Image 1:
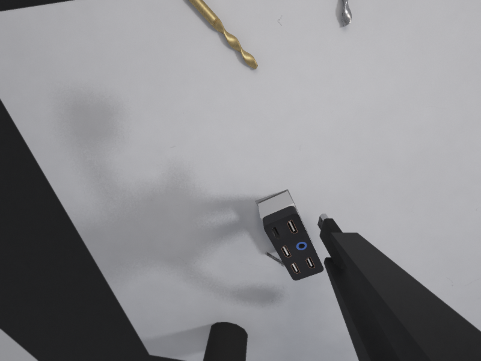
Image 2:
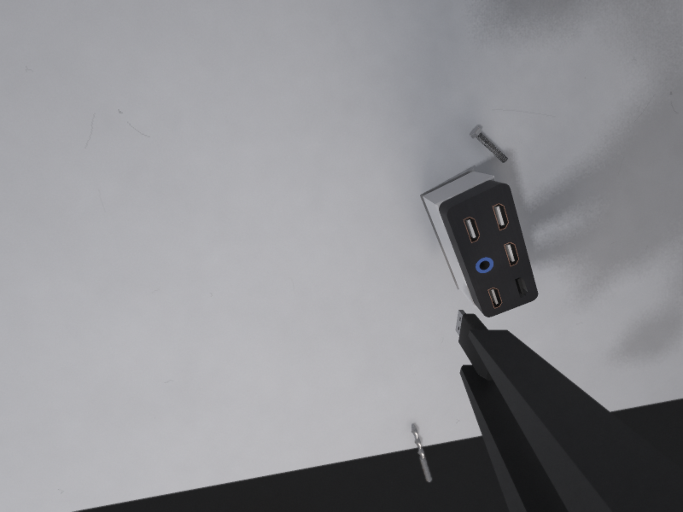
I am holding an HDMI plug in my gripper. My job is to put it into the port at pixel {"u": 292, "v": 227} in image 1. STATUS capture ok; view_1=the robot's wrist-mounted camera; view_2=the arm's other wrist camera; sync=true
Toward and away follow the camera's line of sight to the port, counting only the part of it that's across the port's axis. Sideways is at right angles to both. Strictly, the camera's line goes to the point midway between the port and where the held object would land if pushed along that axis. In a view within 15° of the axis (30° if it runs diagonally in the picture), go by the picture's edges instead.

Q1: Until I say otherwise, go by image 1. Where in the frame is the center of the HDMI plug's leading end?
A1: (321, 220)
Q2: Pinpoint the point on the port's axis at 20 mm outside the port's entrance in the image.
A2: (298, 242)
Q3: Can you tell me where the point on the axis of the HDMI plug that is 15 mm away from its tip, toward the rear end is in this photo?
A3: (329, 233)
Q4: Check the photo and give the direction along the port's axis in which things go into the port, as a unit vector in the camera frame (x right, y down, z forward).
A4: [0.00, -0.38, 0.92]
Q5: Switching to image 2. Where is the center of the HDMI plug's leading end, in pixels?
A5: (460, 319)
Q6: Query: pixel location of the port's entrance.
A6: (495, 297)
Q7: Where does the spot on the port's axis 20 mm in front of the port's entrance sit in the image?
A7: (515, 317)
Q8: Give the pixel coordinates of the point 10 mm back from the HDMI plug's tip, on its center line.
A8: (467, 329)
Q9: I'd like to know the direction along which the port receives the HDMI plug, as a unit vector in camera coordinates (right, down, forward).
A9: [0.00, -0.38, 0.92]
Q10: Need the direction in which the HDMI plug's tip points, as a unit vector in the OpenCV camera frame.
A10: [0.04, -0.29, 0.95]
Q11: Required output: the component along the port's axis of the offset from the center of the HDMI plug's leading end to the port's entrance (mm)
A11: 6.0 mm
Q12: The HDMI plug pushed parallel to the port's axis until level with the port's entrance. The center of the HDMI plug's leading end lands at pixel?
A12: (456, 314)
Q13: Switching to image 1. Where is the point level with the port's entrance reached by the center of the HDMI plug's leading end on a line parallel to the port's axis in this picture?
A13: (318, 215)
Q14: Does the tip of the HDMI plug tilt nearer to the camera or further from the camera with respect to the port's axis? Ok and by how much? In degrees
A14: nearer, 5.9 degrees
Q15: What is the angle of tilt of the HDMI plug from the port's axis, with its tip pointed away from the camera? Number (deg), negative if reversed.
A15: -5.9
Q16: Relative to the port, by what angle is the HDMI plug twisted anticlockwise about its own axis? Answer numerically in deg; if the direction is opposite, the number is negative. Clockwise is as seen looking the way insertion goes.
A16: -27.3
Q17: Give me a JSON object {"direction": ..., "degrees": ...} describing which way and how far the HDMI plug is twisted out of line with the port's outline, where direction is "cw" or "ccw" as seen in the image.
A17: {"direction": "cw", "degrees": 27.3}
